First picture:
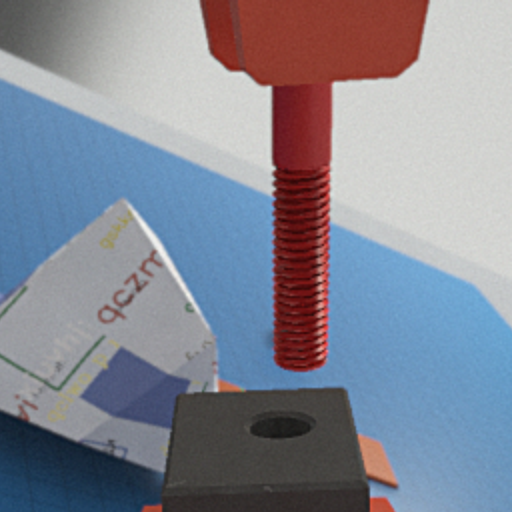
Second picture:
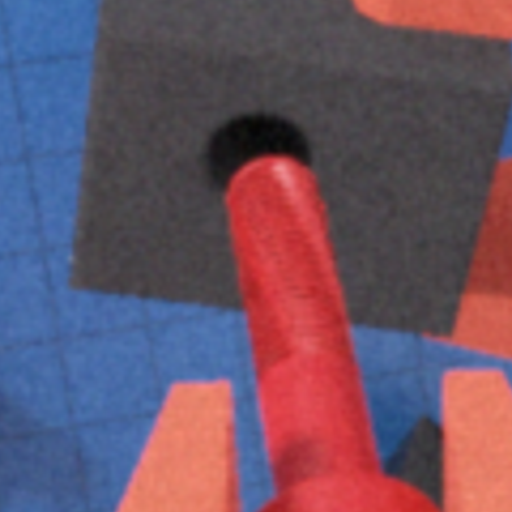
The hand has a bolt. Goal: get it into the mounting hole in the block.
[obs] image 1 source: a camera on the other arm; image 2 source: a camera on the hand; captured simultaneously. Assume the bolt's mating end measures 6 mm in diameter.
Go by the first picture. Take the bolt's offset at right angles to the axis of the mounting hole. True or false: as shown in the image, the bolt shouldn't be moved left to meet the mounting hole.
False
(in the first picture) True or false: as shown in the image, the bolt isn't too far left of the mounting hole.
True
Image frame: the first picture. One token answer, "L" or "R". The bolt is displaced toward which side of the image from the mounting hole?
R
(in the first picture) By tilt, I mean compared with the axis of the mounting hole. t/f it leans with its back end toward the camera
true
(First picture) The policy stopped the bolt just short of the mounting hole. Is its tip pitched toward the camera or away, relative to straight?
Its tip is pitched away from the camera.
